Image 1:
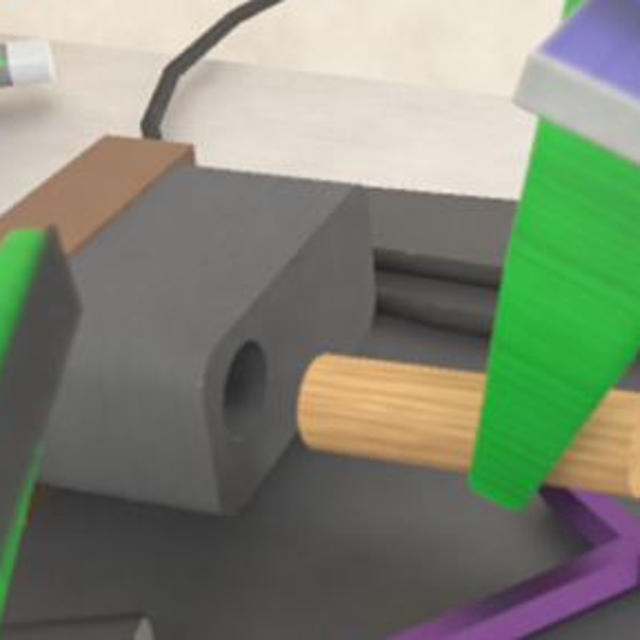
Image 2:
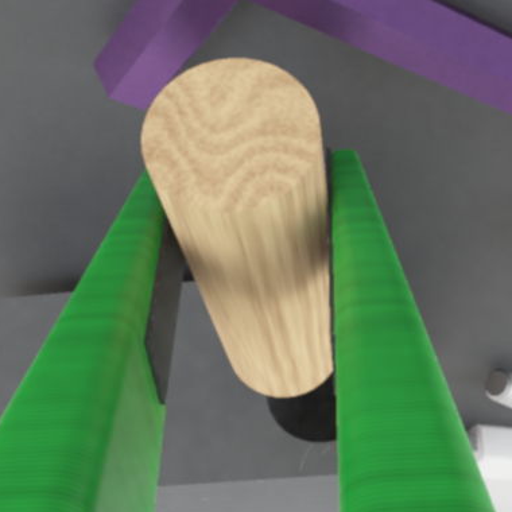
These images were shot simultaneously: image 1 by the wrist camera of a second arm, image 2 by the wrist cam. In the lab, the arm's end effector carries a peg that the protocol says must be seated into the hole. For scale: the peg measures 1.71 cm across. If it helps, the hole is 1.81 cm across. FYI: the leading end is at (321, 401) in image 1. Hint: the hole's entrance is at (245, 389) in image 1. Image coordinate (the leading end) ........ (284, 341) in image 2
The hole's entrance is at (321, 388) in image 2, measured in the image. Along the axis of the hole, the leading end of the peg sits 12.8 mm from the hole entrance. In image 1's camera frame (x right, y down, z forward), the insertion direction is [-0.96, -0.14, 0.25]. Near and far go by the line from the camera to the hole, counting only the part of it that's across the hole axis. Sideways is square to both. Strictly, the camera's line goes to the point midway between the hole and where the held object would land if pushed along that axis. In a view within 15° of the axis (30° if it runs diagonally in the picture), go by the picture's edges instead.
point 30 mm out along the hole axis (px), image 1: (403, 414)
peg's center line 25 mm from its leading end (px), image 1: (448, 419)
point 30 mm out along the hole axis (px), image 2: (291, 308)
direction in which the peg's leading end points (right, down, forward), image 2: [0.04, 0.40, 0.92]
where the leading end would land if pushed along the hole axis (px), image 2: (297, 373)
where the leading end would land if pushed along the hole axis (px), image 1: (256, 391)
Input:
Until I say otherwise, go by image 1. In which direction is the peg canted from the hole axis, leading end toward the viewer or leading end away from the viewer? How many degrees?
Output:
6.4° away
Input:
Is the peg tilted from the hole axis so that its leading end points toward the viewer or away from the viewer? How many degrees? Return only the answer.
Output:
6.4° away
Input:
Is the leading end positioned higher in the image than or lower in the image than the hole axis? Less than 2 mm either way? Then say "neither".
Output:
neither
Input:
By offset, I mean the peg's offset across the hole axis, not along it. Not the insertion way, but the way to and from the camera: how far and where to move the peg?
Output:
5 mm closer to the camera
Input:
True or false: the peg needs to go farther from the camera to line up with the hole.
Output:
False
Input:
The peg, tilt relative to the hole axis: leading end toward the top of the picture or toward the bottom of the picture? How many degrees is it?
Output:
0.8° down
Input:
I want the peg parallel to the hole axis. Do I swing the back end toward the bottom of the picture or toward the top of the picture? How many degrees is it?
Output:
0.8° down
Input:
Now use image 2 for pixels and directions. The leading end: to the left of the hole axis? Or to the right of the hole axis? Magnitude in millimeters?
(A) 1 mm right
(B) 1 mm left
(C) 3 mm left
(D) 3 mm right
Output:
C
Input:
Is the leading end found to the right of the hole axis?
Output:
no
